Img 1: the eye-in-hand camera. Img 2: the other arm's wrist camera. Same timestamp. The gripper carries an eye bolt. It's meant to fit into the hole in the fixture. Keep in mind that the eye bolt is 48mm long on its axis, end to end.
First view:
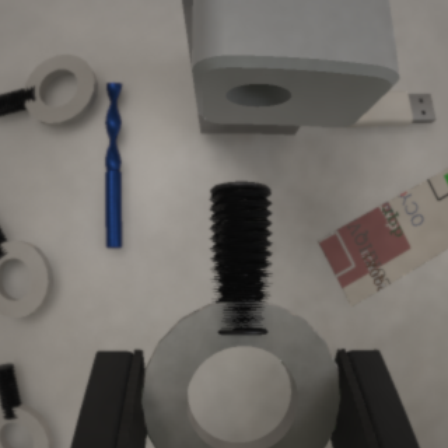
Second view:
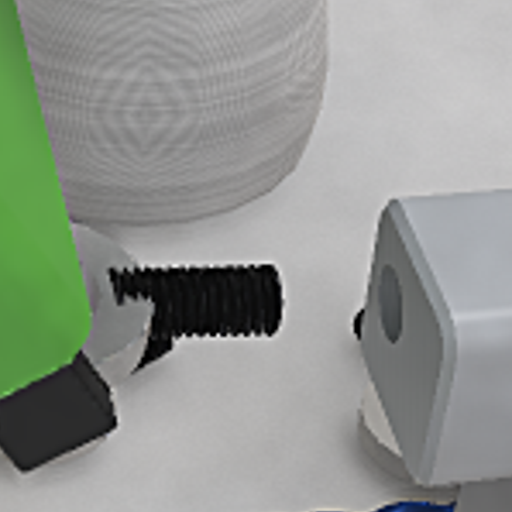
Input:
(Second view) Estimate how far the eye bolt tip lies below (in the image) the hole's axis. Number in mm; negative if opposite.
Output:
-2
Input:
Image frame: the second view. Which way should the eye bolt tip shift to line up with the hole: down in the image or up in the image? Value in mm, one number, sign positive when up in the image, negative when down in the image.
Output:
-2
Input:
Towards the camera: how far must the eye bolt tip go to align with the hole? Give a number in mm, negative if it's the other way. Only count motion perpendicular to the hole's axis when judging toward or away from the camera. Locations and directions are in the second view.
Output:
2
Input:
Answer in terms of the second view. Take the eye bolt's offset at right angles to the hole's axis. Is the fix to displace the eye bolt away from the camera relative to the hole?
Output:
No
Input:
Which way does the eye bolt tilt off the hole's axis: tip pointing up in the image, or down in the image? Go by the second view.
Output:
down
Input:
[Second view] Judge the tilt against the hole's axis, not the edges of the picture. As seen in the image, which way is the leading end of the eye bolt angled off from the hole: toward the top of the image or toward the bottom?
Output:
bottom
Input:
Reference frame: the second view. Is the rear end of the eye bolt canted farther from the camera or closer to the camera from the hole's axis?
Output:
closer
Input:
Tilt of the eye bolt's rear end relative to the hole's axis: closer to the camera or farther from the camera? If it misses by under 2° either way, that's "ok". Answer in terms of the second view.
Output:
closer
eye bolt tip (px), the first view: (240, 188)
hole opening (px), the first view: (258, 96)
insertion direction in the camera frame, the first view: [0.00, -1.00, -0.09]
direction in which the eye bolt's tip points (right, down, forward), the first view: [0.00, -1.00, -0.01]
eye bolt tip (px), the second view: (272, 300)
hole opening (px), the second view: (390, 303)
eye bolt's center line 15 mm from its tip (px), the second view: (165, 302)
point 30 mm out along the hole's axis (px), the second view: (174, 323)
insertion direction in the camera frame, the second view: [0.98, -0.10, 0.17]
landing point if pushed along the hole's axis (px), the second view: (384, 289)
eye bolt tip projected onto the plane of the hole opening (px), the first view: (239, 95)
